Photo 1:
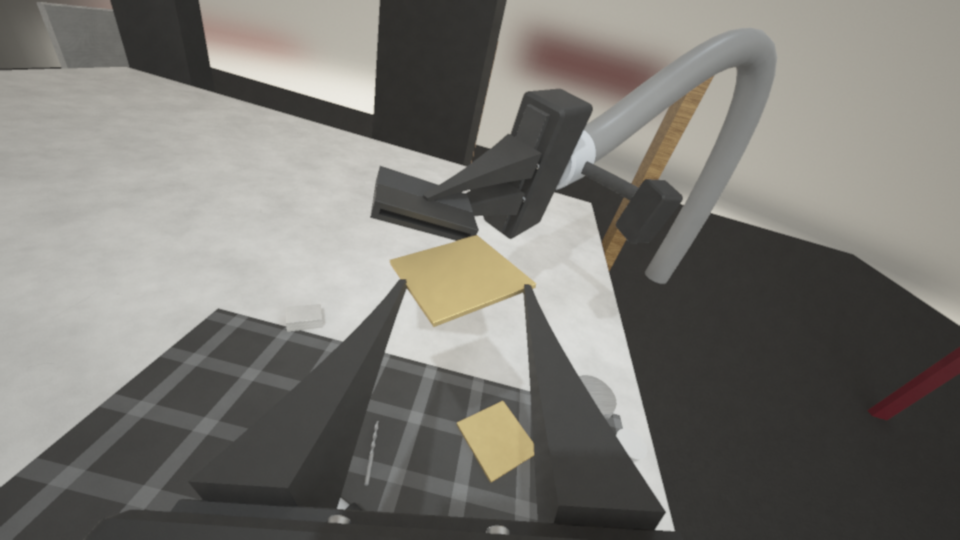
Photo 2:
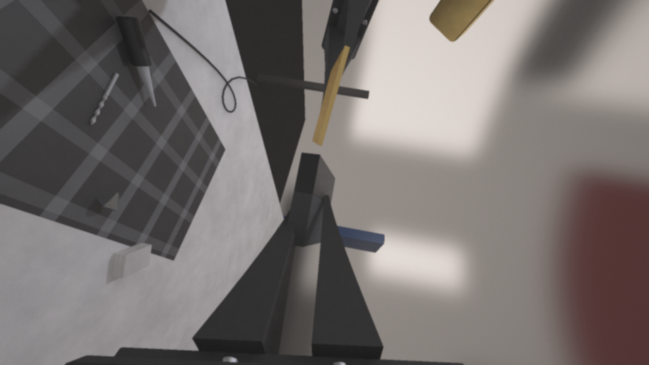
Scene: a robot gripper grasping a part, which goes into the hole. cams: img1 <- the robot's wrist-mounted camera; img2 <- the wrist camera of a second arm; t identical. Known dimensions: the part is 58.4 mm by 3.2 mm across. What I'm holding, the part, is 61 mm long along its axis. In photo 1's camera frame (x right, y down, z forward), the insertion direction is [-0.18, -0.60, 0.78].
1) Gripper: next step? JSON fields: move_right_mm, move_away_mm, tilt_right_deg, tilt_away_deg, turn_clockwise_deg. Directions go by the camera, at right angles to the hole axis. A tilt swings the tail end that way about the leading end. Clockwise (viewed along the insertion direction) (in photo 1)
{"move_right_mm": -3.7, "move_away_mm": -8.0, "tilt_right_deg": -21, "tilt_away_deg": 2, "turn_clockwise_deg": 22}
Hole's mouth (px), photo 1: [426, 224]
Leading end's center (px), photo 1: [436, 248]
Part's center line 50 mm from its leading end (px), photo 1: [477, 292]
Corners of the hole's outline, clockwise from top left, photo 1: [380, 208], [471, 233], [468, 239], [378, 214]
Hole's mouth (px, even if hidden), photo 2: [321, 167]
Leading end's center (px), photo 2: [316, 143]
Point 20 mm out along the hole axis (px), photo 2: [325, 142]
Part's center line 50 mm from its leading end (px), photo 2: [334, 75]
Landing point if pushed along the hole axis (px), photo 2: [312, 163]
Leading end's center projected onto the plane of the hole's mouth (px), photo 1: [434, 234]

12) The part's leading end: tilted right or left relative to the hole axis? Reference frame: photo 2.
Left

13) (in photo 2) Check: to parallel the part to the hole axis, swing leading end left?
No

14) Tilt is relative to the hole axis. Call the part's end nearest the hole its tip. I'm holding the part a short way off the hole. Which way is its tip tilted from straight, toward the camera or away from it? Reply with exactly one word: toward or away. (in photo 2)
away

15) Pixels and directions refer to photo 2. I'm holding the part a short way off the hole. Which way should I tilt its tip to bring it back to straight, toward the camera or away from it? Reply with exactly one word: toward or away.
toward
